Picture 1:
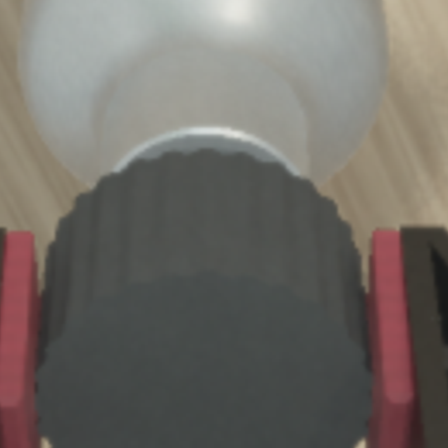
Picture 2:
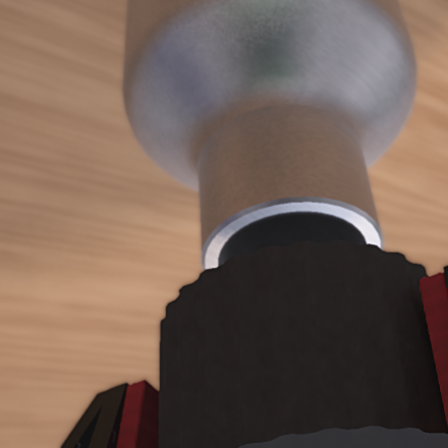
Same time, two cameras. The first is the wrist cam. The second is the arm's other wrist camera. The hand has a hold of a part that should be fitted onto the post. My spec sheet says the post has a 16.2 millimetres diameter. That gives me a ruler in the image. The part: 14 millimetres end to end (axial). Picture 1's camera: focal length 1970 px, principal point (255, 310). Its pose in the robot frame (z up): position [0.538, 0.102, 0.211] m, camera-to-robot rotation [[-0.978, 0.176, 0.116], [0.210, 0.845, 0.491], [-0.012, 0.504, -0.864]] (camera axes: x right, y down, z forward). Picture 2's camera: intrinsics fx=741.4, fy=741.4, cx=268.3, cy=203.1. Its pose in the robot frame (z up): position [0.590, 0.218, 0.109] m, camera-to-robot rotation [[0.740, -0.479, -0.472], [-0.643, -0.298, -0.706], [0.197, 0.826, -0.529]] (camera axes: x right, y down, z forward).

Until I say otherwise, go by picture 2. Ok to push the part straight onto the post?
Yes. It's lined up and straight, so guide it straight on.
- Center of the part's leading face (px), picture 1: (203, 278)
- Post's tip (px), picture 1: (205, 218)
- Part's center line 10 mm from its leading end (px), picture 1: (204, 369)
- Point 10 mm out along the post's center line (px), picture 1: (205, 302)
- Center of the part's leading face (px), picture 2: (302, 325)
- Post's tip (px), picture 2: (293, 259)
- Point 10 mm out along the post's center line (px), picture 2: (306, 361)
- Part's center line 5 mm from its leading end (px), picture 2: (309, 381)
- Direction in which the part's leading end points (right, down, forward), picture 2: [-0.09, -0.76, 0.64]
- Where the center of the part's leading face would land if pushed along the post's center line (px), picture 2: (293, 257)
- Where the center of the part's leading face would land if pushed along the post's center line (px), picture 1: (203, 221)
